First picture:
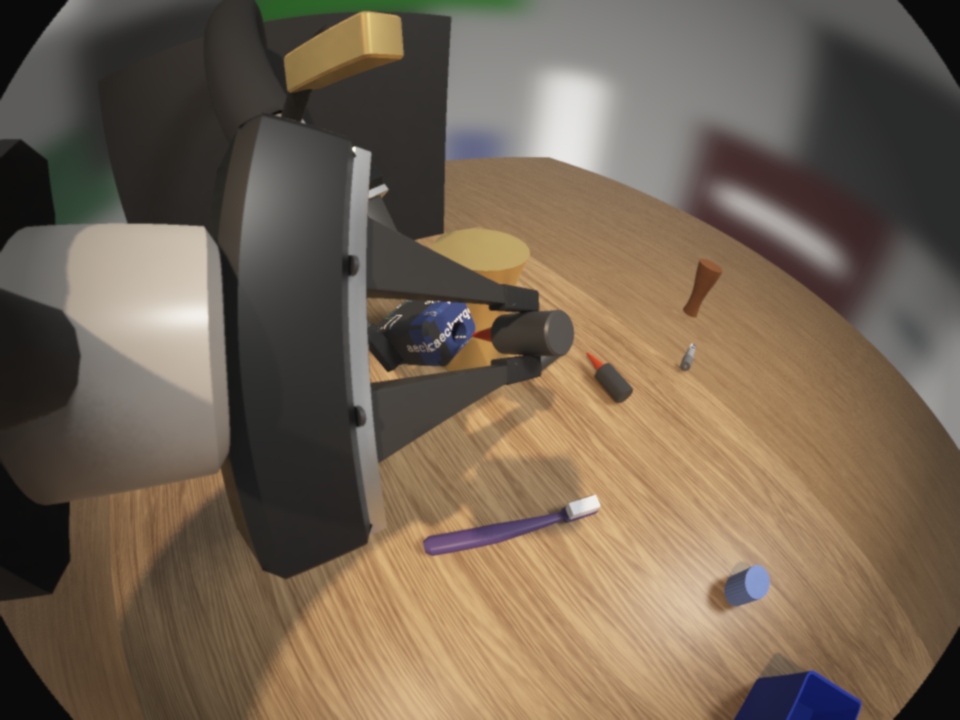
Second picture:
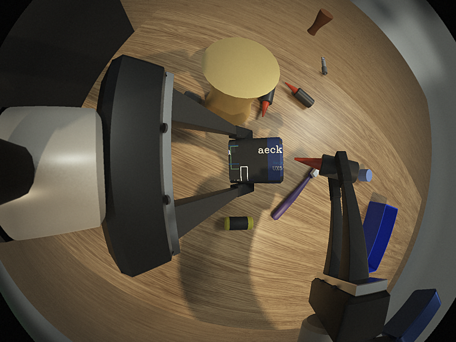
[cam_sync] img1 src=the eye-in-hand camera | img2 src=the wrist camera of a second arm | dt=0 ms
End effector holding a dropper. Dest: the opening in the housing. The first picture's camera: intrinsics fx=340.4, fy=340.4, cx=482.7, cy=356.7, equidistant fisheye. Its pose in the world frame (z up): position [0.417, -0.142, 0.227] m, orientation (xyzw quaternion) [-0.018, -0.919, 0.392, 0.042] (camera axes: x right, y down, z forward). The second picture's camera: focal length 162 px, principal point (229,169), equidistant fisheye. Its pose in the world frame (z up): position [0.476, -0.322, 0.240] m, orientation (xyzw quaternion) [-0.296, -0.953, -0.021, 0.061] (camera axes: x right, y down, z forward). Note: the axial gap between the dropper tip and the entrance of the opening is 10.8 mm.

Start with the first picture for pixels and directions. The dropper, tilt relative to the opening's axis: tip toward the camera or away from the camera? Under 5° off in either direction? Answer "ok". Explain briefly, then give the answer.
If it were straight, the dropper would be seen about 51° from end-on
It's seen about 37° from end-on
Its tail end leans 51 - 37 = 14° toward the camera, so its tip points away from the camera
Answer: away
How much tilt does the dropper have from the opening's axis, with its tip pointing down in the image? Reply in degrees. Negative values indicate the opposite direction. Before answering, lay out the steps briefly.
Tip at (473,335)
50 mm back along its center line: (541,333)
If it were straight, that would be at (556,332)
The difference has a component of 0.5 px down in the image
At about 2.19 px/mm, that's 0.5 / 2.19 = 0.2 mm
Its tail end leans asin(0.2 / 50) = 0° that way
Answer: 0
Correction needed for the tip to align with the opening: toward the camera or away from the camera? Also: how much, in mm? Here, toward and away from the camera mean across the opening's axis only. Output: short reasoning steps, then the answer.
The first picture: tip at (473,335), opening at (459,332)
The second picture: tip at (294,158), opening at (283,157)
Let g be the gap along the axis, d the offset away from the first picture's camera, and s the offset downward in the first picture
s ≈ 1.7 mm
In the first picture it looks 7.9 mm out along the axis: 0.76 g + 0.66 d = 7.9
In the second picture it looks 10.8 mm out along the axis: 1.0 g + 0.01 d + 0.01 s = 10.8
Solving: g = 10.8 mm, d = -0.5 mm
Answer: 0.5 mm away
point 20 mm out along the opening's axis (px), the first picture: (487,331)
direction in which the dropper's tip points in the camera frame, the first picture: [-0.62, -0.03, 0.78]
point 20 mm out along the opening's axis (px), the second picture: (304,157)
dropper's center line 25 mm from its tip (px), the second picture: (320,164)
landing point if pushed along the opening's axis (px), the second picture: (283,158)
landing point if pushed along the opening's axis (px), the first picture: (458,335)
